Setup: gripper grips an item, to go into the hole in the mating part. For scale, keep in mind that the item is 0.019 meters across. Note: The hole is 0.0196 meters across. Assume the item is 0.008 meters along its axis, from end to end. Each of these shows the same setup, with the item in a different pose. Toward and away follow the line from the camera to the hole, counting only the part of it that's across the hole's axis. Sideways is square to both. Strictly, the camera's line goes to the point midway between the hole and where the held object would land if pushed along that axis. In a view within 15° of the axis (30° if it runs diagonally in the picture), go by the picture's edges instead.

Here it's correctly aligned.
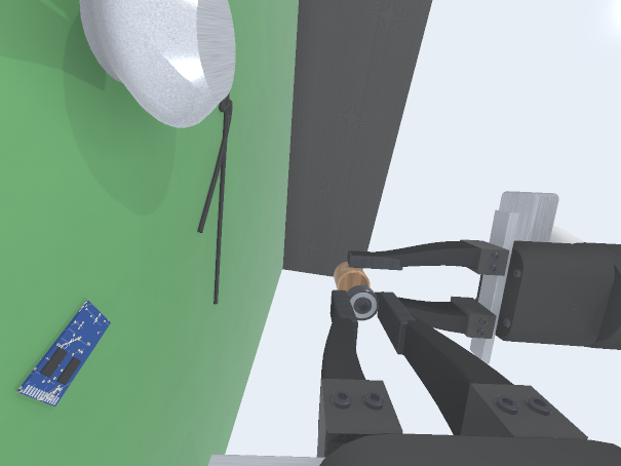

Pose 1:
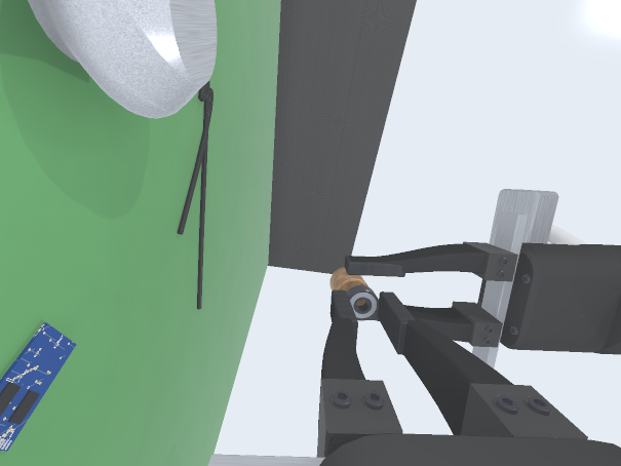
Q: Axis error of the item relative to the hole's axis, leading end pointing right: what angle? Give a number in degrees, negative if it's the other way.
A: 2
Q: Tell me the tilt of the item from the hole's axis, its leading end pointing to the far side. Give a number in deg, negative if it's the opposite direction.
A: 3
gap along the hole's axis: 0.0057 m

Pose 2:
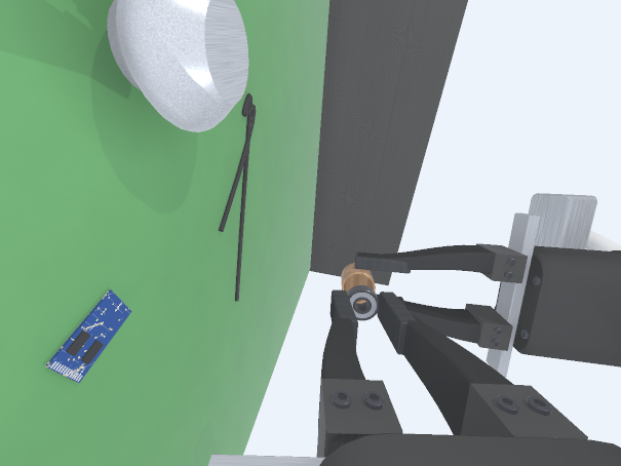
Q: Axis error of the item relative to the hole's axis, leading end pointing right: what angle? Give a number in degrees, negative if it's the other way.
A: 0
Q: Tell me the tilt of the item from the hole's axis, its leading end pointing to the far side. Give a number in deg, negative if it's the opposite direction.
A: 0
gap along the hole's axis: 0.0201 m

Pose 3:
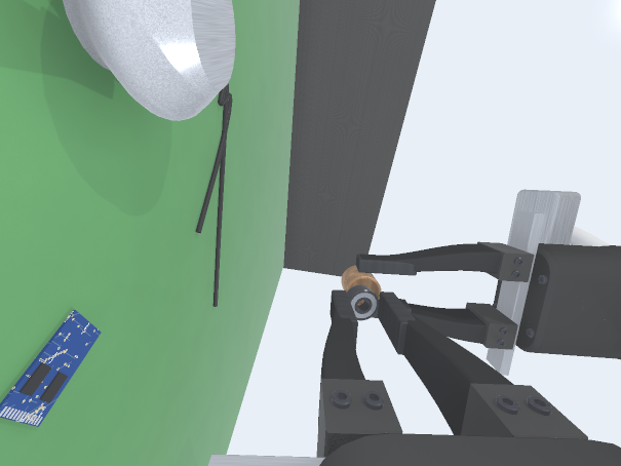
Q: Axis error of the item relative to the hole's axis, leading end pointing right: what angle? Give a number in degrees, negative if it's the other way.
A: -7
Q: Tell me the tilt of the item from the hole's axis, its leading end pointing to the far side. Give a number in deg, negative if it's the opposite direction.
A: -5
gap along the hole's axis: 0.0076 m

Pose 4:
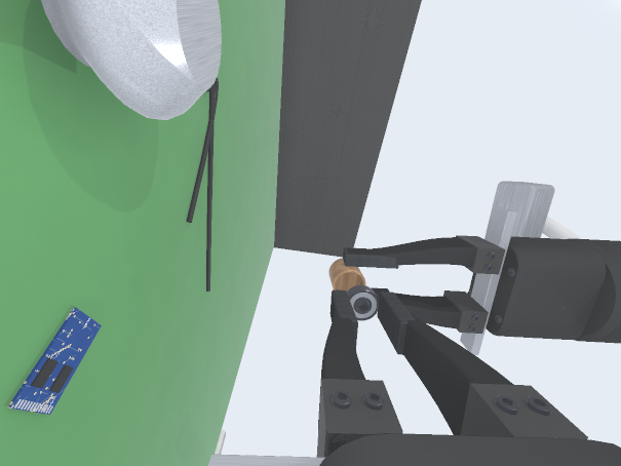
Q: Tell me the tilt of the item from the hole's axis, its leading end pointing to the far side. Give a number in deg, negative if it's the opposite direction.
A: 6
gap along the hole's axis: 0.0207 m
